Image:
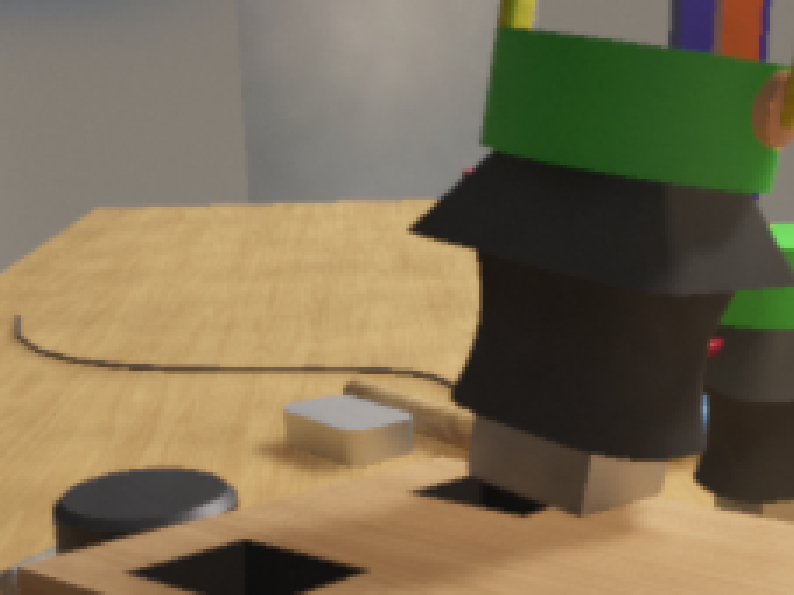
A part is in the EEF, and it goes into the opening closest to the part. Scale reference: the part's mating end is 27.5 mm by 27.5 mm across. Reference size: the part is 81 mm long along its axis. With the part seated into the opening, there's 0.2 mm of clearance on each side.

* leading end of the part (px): [563, 486]
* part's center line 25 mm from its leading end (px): [586, 360]

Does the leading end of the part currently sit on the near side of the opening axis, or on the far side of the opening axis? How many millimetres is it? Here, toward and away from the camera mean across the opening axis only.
Unclear from this view: somewhere between 11.0 mm to the near side and 2.0 mm to the far side. A closer look or another angle would help.

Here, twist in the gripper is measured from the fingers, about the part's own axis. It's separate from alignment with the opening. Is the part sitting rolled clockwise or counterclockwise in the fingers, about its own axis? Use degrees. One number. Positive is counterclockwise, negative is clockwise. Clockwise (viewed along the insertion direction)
0
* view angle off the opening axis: 76°
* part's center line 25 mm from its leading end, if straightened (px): [572, 357]
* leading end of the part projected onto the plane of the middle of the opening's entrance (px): [562, 506]

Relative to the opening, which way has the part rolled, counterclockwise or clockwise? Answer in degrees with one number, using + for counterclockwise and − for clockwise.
-6
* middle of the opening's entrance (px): [501, 492]

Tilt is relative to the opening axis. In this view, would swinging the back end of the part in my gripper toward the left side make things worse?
No

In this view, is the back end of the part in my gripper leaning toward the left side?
No

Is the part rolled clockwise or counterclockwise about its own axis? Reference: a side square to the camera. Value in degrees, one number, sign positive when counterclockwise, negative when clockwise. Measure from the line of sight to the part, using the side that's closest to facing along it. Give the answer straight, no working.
-33
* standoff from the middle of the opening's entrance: 4.2 mm
